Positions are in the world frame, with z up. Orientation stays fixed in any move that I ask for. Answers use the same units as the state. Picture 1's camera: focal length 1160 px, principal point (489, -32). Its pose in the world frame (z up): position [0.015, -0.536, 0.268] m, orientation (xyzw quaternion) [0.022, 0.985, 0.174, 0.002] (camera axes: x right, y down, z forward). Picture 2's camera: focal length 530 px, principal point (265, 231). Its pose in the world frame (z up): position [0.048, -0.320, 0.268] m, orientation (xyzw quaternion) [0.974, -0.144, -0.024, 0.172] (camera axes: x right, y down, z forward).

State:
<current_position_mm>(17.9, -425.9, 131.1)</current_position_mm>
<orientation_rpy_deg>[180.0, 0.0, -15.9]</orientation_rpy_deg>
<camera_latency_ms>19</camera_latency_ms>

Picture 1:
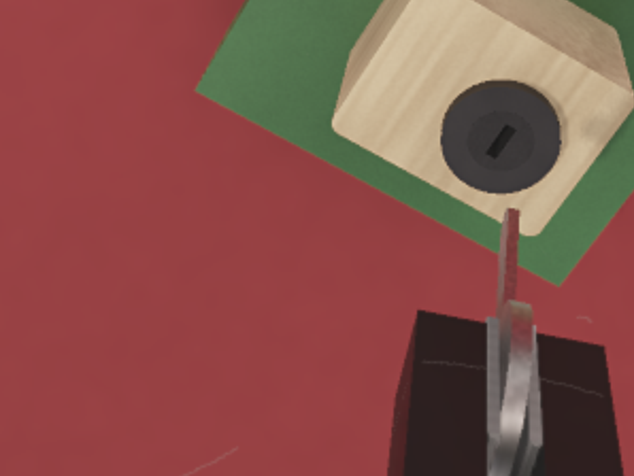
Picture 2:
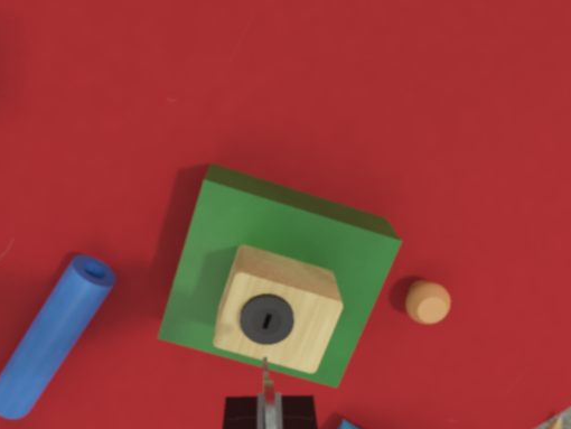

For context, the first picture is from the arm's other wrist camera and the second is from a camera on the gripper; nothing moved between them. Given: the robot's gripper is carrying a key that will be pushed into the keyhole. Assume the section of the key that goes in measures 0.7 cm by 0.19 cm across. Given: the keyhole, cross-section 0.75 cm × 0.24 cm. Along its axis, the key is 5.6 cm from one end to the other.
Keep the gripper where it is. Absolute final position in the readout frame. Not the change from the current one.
(17.9, -425.9, 131.1)
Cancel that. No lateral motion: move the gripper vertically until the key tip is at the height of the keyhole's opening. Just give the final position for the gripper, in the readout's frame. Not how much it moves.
(17.9, -425.9, 104.2)
